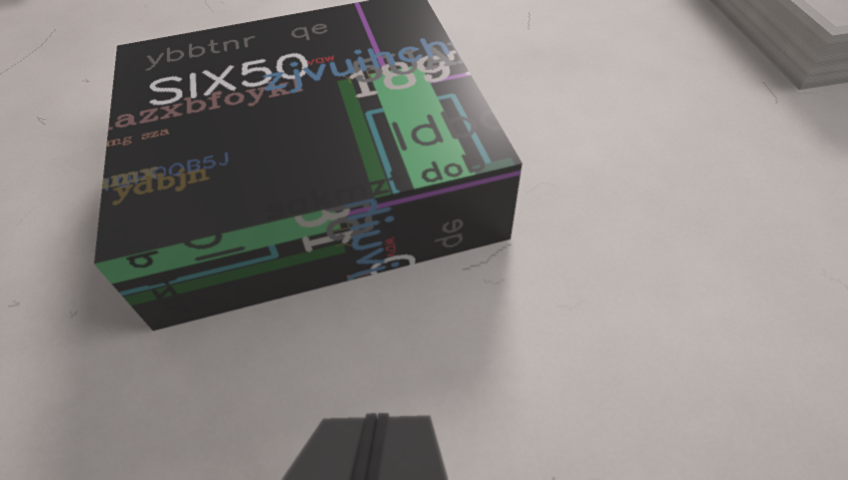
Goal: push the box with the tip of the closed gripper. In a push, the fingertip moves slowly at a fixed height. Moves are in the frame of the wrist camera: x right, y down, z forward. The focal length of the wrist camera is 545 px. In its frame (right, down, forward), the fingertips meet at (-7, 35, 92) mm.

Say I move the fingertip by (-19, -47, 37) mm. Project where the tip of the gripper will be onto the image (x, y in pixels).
(314, 191)

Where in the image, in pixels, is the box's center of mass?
(305, 138)

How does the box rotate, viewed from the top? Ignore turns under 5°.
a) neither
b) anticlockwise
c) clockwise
a
